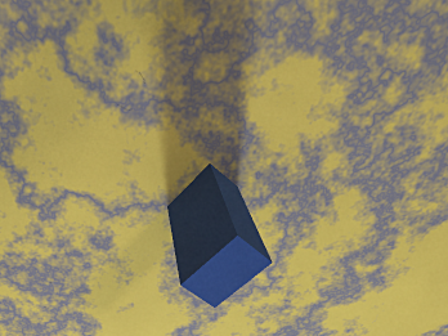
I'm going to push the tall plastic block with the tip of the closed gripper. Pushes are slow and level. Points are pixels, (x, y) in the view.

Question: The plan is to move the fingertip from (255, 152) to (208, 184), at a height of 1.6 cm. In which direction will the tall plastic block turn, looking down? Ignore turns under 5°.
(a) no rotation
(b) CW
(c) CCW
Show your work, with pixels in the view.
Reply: In the view, it goes mostly left.
The center of mass is at (212, 230). Projected to the push's height, it's at (205, 209).
The push's line passes above the center of mass.
Pushing left, above the center of mass, turns it counterclockwise.
Answer: c
